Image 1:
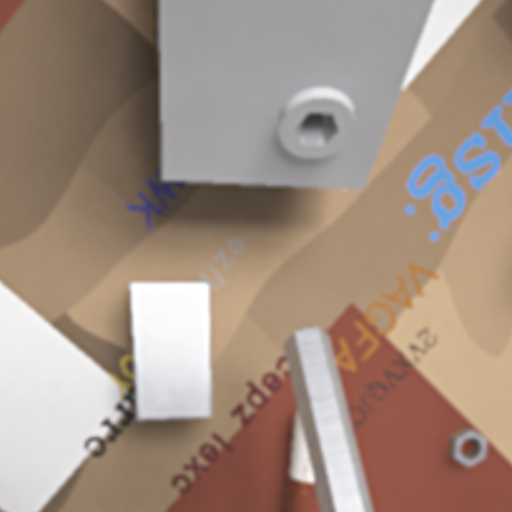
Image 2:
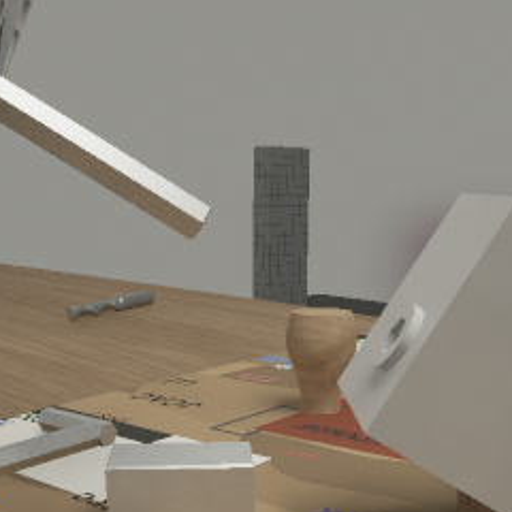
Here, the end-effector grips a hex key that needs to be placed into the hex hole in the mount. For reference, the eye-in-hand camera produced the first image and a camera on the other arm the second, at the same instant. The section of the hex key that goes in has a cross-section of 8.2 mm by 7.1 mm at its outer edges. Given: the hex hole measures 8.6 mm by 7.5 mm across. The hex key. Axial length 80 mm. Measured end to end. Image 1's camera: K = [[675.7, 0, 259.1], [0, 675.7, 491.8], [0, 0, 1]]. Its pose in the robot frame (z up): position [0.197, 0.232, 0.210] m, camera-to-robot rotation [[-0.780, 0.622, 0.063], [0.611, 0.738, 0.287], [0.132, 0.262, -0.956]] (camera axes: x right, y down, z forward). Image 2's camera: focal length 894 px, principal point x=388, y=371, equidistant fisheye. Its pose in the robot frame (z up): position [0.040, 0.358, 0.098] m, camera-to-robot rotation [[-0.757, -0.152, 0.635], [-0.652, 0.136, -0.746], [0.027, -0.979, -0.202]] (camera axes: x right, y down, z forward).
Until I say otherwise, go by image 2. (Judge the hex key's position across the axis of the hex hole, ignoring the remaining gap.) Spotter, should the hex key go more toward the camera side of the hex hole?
Yes

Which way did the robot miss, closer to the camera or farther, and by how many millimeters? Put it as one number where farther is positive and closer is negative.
+5.1 mm

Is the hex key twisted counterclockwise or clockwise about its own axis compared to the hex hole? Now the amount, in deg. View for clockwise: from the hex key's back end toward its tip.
counterclockwise, 10°

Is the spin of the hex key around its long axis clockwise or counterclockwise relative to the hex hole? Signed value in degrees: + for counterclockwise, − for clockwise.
10

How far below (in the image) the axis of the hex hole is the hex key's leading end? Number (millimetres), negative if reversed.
2.0

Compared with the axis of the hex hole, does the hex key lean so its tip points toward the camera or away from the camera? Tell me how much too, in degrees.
away, 8°

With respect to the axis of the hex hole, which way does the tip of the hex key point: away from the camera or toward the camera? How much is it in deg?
away, 8°

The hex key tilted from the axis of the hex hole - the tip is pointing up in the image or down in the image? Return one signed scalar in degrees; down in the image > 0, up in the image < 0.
0
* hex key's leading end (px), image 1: x=305, y=337
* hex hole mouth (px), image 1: x=317, y=129
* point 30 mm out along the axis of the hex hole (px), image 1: x=329, y=263
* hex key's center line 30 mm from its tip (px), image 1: x=343, y=499
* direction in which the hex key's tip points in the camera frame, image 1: [-0.19, -0.94, 0.27]
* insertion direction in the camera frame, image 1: [-0.05, -0.96, 0.29]
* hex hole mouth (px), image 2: x=393, y=334
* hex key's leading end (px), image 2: x=201, y=224
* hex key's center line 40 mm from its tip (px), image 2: x=29, y=118
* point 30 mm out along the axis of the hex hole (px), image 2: x=266, y=253
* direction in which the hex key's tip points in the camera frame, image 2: [0.78, 0.48, 0.39]
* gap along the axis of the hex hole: 43.6 mm
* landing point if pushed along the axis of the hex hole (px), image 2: x=383, y=339
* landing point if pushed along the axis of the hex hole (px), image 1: x=289, y=137

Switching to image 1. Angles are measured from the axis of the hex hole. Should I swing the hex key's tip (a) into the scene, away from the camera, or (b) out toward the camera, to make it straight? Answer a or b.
a

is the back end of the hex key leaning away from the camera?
yes

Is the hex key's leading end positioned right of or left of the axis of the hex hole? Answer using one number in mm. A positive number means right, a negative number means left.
-5.4

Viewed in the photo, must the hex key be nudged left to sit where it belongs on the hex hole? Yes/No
No
